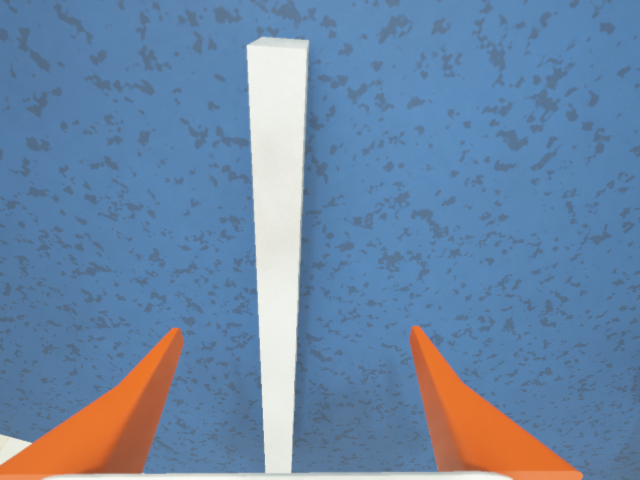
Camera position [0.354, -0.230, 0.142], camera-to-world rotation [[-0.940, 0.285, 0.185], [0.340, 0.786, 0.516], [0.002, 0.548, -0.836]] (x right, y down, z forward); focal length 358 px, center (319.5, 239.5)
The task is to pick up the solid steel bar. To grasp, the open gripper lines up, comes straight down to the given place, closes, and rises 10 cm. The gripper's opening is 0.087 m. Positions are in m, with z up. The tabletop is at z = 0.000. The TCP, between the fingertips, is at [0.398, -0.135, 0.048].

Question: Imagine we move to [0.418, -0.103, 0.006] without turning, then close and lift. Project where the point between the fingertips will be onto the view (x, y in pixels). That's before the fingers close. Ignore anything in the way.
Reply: [289, 321]

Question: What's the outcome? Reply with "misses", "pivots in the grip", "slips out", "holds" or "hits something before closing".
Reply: holds

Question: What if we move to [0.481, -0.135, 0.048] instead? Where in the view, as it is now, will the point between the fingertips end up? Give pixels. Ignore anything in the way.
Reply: [115, 379]

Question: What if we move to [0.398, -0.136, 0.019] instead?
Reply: [298, 282]

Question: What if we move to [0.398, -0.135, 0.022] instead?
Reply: [299, 288]

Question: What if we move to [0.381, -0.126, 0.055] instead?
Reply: [348, 352]

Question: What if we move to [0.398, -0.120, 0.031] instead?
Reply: [310, 325]

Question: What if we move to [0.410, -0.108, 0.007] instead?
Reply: [298, 312]
